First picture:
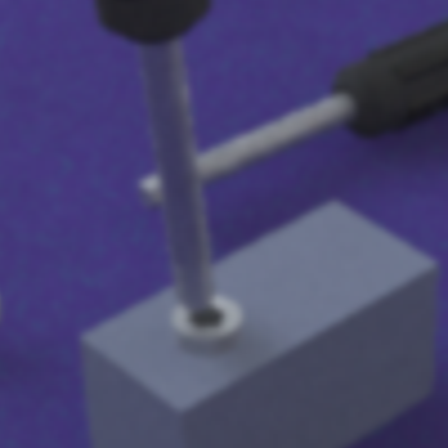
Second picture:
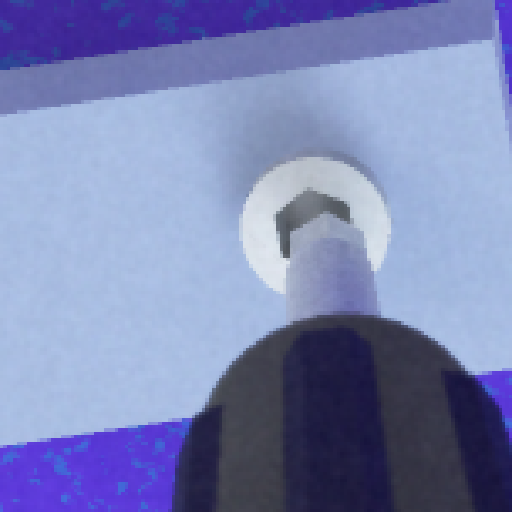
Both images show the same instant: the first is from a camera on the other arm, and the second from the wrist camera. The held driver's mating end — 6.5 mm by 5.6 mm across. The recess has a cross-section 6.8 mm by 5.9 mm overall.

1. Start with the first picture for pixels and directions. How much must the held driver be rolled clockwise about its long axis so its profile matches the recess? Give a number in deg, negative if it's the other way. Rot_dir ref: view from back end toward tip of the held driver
-8.8
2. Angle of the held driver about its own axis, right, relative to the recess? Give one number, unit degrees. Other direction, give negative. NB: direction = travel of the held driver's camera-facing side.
-8.8
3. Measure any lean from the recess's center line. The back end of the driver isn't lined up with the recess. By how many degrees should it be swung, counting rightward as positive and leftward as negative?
+3.8°
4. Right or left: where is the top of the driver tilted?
left
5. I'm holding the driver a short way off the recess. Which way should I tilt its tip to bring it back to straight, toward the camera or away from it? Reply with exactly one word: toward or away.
toward
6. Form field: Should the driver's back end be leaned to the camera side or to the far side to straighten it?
The back end should be leaned 2.4° to the far side.
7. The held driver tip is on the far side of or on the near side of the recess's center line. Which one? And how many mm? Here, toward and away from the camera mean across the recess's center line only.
far side, 0.4 mm
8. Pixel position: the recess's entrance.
(206, 316)
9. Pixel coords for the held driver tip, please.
(196, 301)
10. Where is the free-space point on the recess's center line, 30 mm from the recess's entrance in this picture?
(198, 164)
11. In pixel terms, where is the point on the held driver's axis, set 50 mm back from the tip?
(159, 43)
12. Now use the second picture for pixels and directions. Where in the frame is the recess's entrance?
(314, 230)
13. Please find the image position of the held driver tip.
(327, 251)
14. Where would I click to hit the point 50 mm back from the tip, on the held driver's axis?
(342, 428)
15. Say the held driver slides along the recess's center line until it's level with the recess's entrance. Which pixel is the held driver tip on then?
(329, 243)
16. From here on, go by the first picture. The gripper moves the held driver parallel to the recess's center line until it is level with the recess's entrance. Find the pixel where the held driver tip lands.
(197, 315)
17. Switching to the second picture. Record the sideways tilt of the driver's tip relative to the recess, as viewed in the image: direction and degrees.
Left, 4.5°
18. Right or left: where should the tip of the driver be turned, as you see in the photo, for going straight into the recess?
right
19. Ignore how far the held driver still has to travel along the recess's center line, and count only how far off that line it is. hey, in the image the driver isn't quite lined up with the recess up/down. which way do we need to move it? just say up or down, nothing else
up
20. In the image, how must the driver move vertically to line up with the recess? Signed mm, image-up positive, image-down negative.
+1.1 mm
